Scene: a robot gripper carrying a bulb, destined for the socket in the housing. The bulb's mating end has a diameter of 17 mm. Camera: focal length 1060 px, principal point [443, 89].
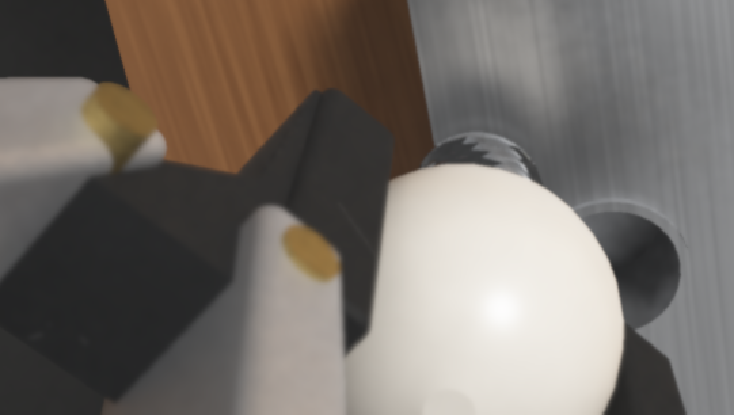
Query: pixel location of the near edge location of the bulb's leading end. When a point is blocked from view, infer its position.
[470, 135]
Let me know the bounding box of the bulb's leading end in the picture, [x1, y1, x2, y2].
[417, 134, 538, 248]
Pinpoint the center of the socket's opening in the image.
[611, 274]
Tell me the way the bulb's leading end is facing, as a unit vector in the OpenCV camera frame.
[0.08, -0.26, 0.96]
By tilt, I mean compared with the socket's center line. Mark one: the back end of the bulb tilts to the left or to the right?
left
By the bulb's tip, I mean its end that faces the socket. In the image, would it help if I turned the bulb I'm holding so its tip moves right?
No
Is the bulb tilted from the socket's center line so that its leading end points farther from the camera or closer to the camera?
Farther
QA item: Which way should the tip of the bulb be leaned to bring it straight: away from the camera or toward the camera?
The tip should be leaned 4° toward the camera.
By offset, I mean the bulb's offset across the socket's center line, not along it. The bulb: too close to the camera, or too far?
Too close
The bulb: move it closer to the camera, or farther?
Farther
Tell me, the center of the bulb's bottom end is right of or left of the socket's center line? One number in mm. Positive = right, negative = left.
-15.7
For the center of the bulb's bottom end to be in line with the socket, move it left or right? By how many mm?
Right, 15.7 mm
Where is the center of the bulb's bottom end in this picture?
[477, 192]
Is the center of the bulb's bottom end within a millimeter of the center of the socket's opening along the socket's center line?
Yes
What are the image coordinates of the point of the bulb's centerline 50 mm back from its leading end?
[450, 406]
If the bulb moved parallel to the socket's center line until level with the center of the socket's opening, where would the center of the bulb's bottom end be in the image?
[477, 190]
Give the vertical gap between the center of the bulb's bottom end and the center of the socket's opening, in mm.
0.8 mm
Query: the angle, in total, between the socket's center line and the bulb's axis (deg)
5°
